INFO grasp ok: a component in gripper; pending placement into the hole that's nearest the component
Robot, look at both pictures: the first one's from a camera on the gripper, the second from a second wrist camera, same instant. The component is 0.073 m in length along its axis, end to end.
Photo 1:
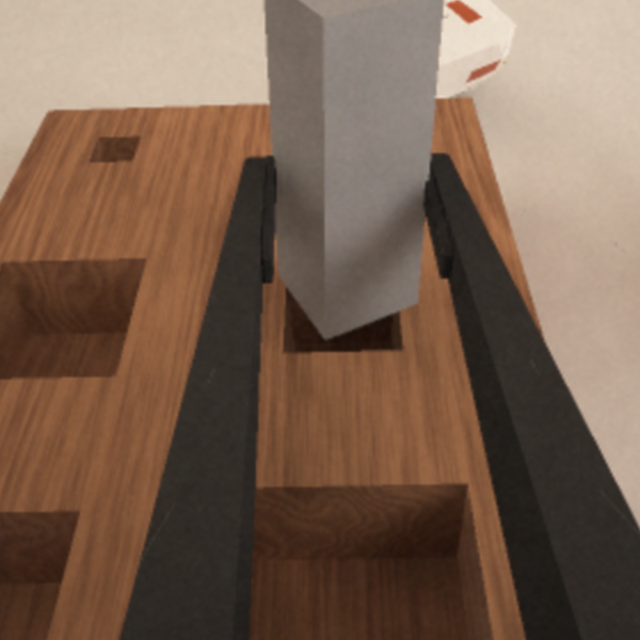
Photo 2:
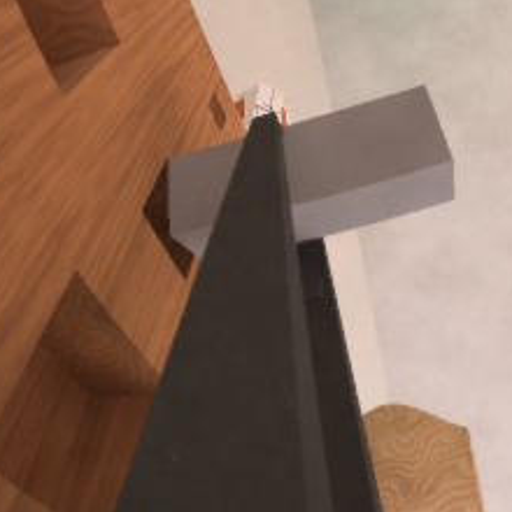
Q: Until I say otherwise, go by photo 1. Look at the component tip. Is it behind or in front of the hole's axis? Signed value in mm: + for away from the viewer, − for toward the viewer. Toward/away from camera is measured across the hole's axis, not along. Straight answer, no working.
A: 3.4
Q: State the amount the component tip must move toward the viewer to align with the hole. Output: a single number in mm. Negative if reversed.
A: 3.4
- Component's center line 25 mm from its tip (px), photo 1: (347, 201)
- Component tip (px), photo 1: (346, 289)
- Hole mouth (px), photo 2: (176, 218)
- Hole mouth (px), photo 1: (341, 307)
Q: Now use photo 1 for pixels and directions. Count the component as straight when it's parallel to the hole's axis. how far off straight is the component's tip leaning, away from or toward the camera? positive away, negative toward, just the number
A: -3°
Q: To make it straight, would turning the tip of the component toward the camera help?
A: No
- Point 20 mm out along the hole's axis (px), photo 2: (241, 203)
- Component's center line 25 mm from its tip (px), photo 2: (270, 192)
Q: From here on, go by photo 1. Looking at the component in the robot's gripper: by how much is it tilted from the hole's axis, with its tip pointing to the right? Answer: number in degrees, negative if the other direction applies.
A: -2
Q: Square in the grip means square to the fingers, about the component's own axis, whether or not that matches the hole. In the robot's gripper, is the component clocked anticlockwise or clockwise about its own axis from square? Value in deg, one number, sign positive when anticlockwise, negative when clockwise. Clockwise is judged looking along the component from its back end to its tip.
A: 26
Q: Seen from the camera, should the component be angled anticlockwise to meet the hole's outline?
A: No
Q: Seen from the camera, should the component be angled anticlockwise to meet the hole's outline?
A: No
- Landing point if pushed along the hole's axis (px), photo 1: (346, 296)
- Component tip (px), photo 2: (187, 212)
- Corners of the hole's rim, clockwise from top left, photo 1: (286, 269), (394, 266), (403, 350), (282, 353)
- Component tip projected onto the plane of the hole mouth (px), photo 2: (180, 214)
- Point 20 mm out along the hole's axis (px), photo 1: (339, 242)
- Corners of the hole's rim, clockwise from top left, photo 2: (167, 156), (204, 223), (186, 282), (141, 210)
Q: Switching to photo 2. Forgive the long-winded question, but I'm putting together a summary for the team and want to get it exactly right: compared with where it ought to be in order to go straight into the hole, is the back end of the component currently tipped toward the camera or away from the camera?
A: Away
